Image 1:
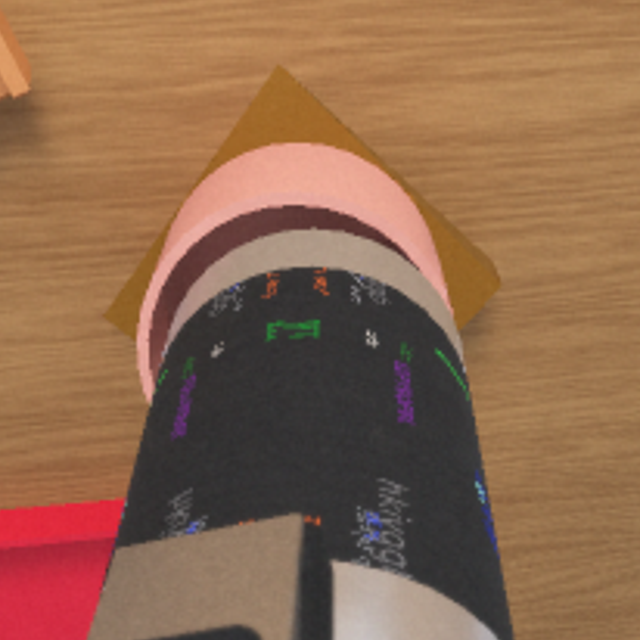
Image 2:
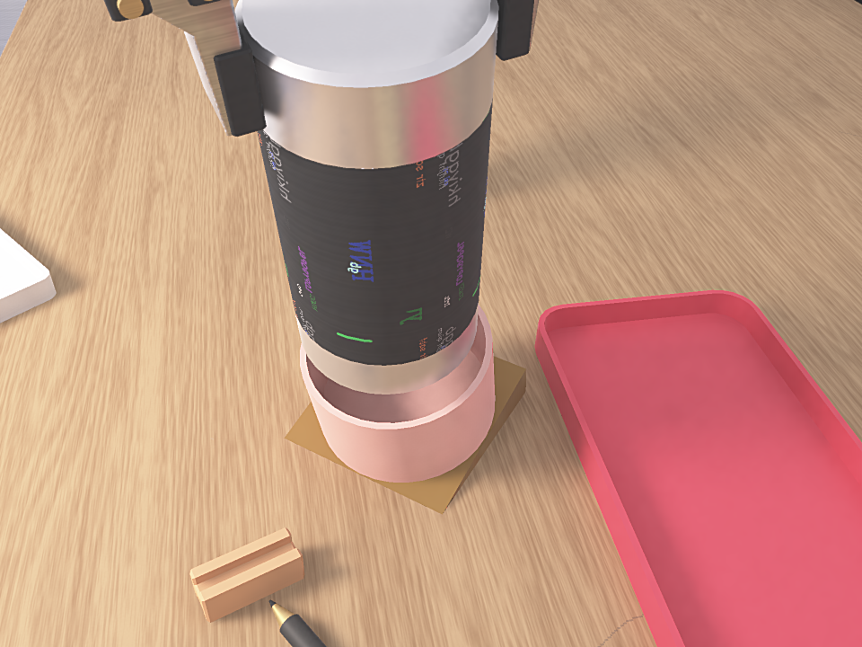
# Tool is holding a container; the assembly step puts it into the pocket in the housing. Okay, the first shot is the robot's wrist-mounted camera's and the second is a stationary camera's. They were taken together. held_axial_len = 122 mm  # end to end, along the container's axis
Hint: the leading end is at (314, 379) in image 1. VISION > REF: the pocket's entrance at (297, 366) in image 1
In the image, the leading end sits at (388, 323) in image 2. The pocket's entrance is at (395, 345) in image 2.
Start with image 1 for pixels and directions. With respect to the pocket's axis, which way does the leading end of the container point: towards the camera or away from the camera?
towards

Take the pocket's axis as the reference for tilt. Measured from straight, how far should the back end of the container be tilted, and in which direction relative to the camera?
5°, toward the camera

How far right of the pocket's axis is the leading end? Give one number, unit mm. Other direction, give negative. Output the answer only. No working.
3.6

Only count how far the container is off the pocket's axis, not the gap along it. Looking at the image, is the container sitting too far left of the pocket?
No

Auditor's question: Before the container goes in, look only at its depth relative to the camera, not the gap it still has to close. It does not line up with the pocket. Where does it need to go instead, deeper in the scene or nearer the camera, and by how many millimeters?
Deeper in the scene, 1.0 mm

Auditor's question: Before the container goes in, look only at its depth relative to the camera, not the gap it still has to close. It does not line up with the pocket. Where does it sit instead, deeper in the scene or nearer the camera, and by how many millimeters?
Nearer the camera, 1.0 mm

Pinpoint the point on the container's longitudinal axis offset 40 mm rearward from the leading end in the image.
(310, 491)

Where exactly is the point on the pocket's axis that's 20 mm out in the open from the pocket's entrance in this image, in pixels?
(295, 408)

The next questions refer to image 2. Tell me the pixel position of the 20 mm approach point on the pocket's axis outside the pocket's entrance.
(388, 309)

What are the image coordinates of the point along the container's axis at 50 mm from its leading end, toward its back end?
(381, 221)

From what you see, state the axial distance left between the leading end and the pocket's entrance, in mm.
8.3 mm

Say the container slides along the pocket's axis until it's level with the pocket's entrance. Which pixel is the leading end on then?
(391, 337)

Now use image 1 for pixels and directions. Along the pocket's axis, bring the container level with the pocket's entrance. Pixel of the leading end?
(314, 362)
